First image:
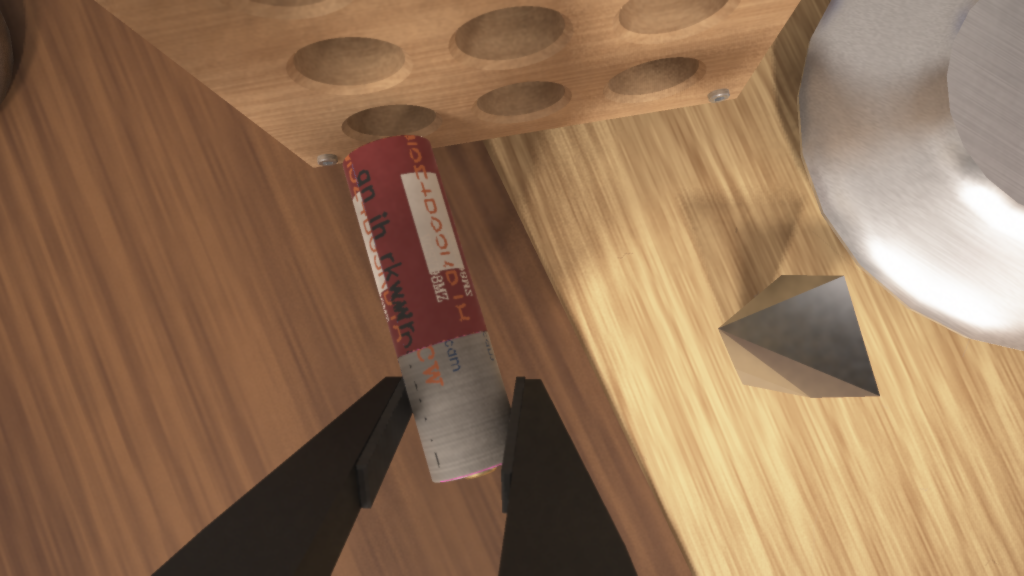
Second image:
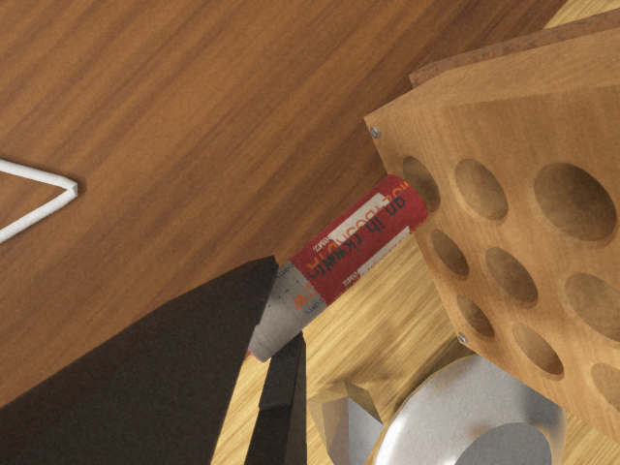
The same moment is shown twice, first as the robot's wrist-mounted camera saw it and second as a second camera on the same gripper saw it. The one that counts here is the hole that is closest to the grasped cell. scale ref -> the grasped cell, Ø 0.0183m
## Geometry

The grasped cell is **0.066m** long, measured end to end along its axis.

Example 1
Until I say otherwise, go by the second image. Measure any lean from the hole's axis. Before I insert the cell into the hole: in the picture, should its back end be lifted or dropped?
Lifted
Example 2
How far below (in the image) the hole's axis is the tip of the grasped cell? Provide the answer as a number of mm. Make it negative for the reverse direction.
+2
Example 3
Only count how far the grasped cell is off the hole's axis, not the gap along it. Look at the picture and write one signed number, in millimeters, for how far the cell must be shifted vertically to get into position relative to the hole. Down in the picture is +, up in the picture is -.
-2 mm
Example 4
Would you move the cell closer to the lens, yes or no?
No
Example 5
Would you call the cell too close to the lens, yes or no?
Yes
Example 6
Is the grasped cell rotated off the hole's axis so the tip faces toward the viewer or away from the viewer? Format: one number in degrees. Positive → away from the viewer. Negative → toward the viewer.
-4
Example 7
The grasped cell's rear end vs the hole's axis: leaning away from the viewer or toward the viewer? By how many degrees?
Away, 4°
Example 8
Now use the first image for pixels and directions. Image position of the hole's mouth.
(392, 125)
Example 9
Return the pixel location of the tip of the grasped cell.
(386, 154)
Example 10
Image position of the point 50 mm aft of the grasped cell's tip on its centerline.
(456, 391)
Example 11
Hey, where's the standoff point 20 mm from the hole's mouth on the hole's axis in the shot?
(403, 215)
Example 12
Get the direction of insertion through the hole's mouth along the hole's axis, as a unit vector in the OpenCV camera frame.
[-0.14, -0.98, 0.12]
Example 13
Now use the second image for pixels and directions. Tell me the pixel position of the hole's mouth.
(417, 183)
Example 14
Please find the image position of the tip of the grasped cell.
(407, 197)
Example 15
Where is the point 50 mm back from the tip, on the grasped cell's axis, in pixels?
(283, 304)
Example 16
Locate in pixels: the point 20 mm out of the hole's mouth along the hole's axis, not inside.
(368, 214)
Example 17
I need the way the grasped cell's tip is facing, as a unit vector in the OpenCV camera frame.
[0.76, -0.64, 0.14]
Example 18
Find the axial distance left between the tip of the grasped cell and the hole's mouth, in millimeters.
8 mm
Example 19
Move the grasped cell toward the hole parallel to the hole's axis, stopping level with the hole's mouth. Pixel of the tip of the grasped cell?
(428, 183)
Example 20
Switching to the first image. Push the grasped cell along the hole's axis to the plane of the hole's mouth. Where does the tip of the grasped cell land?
(382, 114)
